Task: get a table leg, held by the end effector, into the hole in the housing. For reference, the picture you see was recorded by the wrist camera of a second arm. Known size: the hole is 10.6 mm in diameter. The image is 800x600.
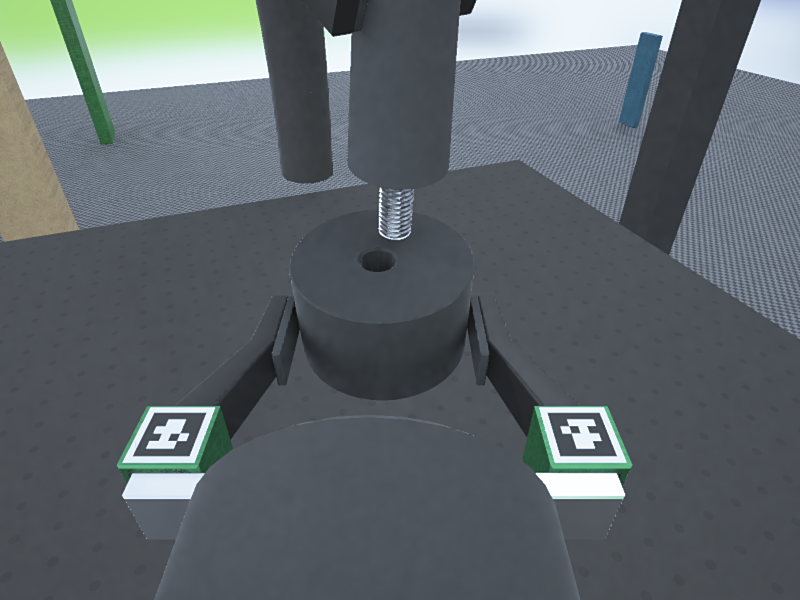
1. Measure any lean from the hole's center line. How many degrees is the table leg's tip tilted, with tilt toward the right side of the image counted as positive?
-3°
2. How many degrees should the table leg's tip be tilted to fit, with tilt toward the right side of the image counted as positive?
3°
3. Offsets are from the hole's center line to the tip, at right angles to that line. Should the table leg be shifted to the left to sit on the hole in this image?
Yes
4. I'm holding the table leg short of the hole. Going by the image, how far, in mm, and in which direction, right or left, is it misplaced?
5 mm, right
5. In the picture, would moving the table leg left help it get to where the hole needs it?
Yes
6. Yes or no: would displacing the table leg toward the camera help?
Yes
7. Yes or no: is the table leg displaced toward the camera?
No
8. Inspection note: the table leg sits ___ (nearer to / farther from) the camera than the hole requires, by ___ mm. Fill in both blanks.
Farther from, 8 mm
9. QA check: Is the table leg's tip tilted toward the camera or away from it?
The tip is tilted 2° away from the camera.
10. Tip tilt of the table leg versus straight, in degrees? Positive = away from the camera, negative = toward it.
+2°
